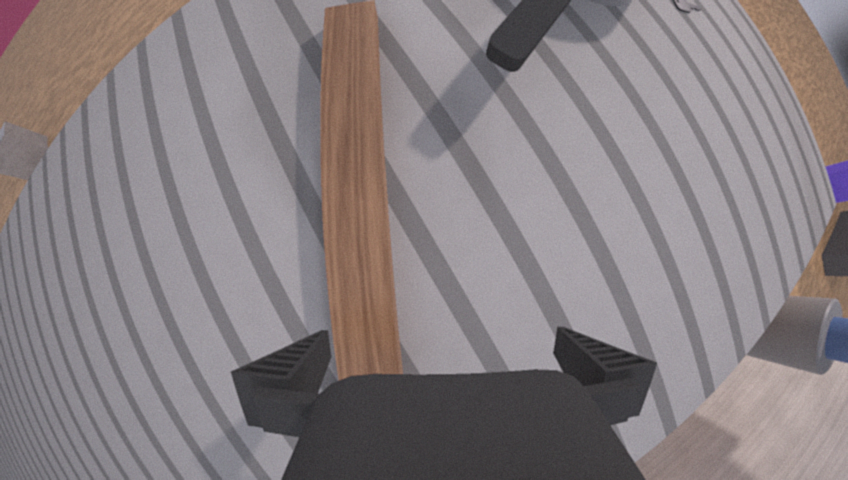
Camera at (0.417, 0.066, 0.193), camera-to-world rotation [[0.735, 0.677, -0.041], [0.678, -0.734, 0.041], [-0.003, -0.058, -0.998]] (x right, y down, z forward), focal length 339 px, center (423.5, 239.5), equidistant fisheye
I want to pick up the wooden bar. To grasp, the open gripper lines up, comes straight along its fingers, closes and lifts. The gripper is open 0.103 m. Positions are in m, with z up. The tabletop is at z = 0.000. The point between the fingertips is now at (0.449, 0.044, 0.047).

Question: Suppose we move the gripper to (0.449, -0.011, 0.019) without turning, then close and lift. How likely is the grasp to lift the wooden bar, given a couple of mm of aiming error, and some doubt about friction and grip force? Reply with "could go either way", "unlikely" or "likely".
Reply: could go either way

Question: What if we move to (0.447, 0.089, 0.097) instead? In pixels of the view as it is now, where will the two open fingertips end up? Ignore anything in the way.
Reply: (376, 272) and (678, 265)

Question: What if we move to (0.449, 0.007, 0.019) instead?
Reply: (303, 375) and (489, 378)
